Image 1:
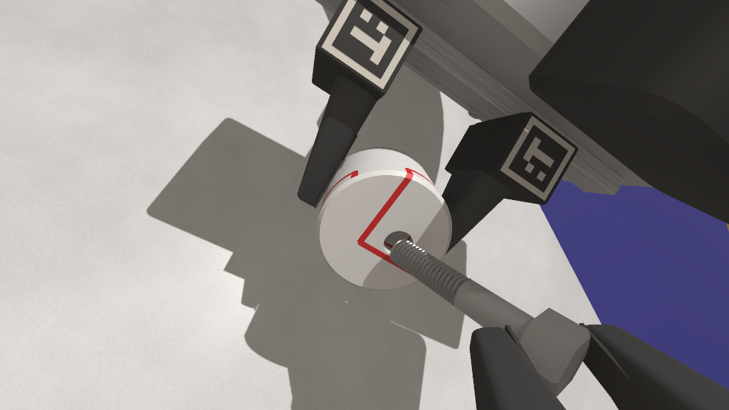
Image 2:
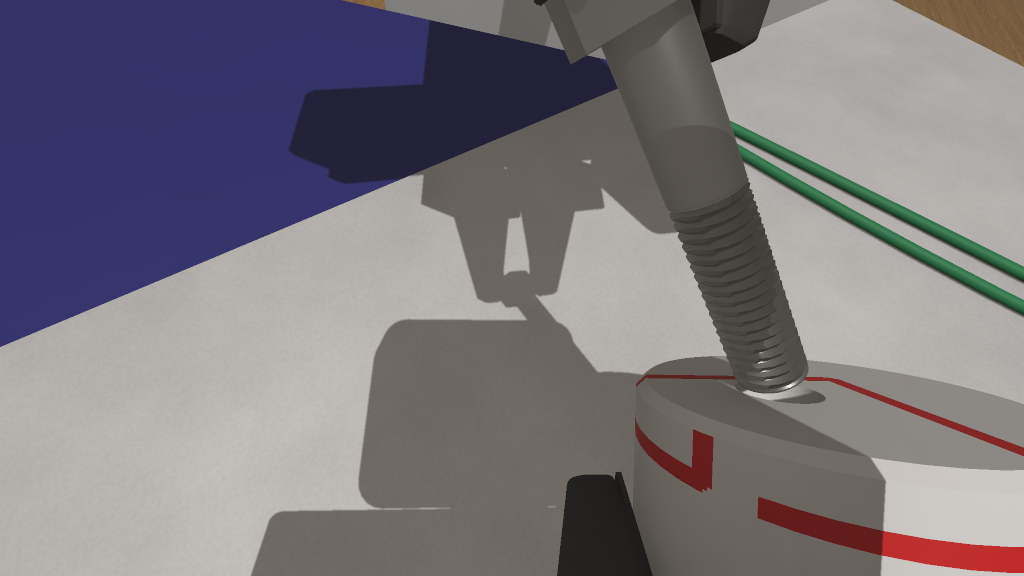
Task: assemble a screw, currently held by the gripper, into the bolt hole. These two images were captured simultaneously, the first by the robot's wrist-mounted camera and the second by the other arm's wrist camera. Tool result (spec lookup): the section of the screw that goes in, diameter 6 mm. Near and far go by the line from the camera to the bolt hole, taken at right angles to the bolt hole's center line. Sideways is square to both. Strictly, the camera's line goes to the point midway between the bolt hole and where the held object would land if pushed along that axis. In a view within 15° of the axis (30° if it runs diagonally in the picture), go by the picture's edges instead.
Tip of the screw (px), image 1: [399, 250]
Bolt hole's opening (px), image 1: [398, 244]
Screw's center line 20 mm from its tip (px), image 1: [474, 300]
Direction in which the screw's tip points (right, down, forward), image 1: [-0.58, -0.33, 0.75]
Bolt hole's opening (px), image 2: [778, 391]
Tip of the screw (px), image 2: [770, 371]
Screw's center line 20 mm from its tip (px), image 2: [695, 165]
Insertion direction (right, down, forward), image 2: [-0.01, 1.00, 0.06]
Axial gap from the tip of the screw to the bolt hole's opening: 1.6 mm
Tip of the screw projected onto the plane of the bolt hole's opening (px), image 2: [769, 389]
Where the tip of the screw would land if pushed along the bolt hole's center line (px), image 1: [398, 246]

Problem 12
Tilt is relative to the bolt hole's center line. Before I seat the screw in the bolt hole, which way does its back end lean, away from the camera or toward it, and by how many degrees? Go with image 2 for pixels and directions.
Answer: Toward the camera, by 31 degrees.

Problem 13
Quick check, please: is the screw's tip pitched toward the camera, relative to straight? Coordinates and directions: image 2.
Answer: No

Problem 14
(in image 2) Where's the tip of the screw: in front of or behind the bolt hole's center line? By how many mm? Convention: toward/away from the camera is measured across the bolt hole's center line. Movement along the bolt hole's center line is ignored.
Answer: 0.2 mm behind

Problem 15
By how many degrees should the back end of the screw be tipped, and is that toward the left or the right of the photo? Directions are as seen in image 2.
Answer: 15°, toward the right.

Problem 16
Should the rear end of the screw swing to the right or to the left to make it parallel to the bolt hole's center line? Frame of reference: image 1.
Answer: Left

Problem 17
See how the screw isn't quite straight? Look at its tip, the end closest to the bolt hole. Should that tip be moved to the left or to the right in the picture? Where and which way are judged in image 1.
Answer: Right
